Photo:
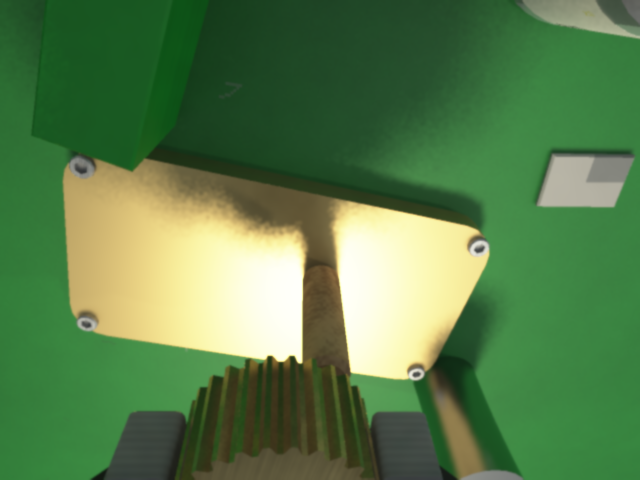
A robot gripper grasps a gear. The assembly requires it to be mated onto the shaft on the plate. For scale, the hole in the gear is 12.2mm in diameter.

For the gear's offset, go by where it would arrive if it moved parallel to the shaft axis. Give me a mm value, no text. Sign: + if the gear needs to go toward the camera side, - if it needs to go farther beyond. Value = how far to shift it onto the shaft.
4.6

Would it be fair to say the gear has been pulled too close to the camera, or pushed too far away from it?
pushed

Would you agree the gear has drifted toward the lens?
No

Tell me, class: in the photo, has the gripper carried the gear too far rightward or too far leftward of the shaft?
It has carried it too far leftward.

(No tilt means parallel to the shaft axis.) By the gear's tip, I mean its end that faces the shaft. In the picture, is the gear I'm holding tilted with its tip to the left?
Yes

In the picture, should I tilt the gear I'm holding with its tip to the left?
No
